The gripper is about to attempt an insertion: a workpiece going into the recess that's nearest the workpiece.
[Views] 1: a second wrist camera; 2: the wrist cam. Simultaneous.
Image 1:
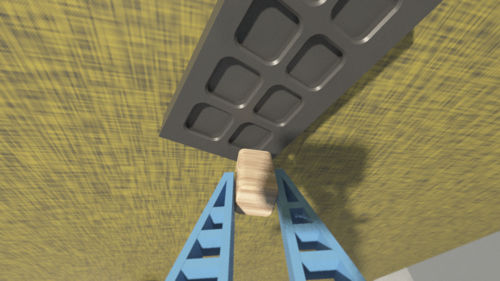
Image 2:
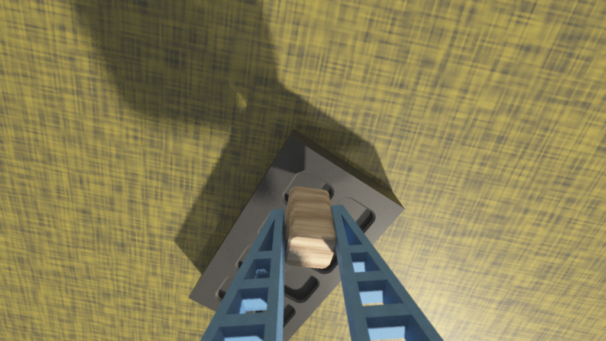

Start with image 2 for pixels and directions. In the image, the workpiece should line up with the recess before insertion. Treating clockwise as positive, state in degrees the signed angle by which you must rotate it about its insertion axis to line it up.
+23°

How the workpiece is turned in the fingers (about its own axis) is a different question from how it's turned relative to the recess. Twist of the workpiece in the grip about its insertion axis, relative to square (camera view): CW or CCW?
CW

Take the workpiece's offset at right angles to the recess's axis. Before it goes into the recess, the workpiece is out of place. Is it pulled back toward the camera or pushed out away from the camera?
Pulled back

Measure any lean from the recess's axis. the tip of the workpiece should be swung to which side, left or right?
right

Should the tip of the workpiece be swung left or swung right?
It should be swung right.

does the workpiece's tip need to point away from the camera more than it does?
yes

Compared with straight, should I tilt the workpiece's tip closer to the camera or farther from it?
Farther from the camera.
